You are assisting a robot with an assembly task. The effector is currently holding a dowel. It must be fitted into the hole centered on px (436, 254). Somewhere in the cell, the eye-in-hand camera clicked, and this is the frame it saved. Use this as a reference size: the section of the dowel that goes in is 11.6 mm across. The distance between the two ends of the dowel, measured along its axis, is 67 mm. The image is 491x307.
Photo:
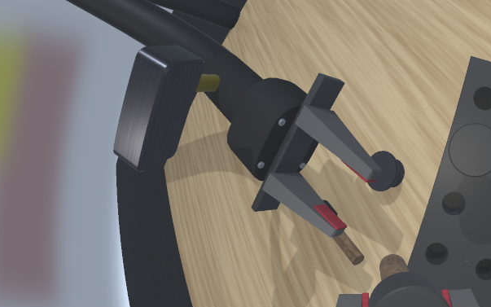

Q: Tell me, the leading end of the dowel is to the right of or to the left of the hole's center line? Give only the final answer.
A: left
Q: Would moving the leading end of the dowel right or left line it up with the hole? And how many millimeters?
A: 18.0 mm right
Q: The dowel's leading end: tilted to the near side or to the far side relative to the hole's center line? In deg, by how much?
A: 7° to the far side
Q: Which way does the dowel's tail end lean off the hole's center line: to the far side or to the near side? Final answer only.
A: near side
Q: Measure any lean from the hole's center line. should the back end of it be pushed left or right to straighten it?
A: left
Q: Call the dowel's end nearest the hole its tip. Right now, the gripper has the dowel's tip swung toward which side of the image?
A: Left
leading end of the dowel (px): (392, 266)
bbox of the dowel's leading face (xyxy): [379, 254, 405, 279]
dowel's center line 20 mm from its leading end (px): (396, 279)
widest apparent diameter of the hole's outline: 23 px
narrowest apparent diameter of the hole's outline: 22 px
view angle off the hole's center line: 15°
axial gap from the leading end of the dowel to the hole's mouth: 40.1 mm
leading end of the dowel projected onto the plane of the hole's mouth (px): (404, 245)
